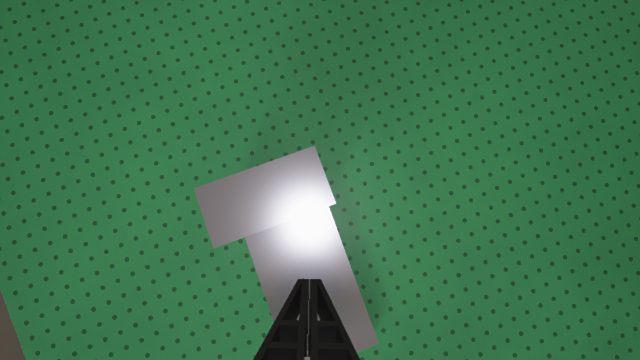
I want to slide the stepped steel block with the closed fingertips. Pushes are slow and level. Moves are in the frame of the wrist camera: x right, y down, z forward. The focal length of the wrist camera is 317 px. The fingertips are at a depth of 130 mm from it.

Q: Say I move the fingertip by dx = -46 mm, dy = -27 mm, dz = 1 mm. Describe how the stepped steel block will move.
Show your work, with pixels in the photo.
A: The push goes from (309, 292) to (199, 226).
In the photo, it goes mostly left.
The center of mass is at (290, 236). Projected to the push's height, it's at (285, 243).
The push's line passes below the center of mass.
Pushing left, below the center of mass, turns it clockwise.
Answer: It slides, and turns clockwise by about 15° (seen from above).
